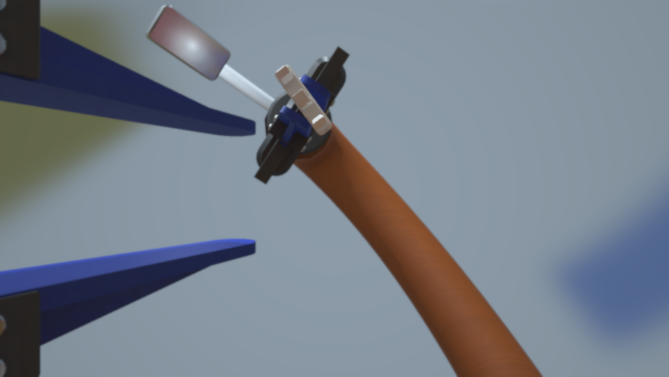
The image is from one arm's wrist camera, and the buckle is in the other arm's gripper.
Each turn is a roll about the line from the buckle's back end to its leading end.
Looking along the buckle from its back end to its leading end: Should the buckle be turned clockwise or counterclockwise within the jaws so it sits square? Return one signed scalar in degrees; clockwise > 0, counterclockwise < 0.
20
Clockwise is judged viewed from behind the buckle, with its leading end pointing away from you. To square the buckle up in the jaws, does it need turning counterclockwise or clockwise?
clockwise
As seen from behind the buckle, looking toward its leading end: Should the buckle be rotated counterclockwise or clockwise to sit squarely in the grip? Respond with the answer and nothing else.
clockwise
